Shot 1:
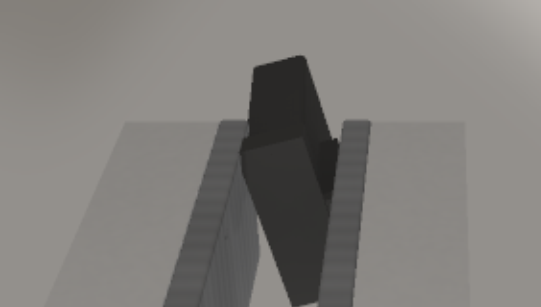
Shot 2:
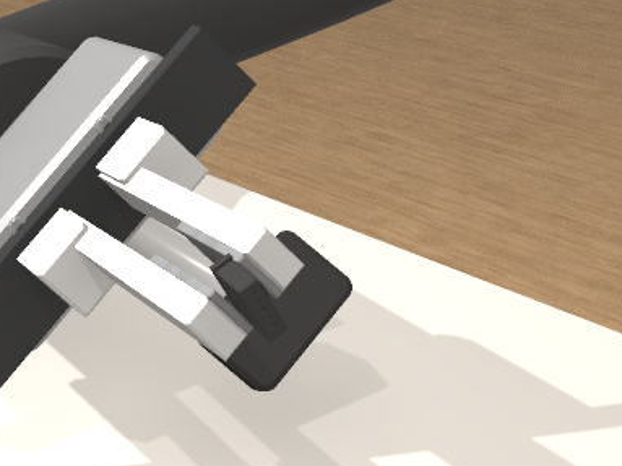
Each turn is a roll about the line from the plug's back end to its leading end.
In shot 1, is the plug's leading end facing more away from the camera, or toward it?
Away
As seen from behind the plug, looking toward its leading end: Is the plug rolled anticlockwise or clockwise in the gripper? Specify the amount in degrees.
13° anticlockwise
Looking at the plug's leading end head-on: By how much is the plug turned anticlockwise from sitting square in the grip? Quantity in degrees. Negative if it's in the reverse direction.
-13
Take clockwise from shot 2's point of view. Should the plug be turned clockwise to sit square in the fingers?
No
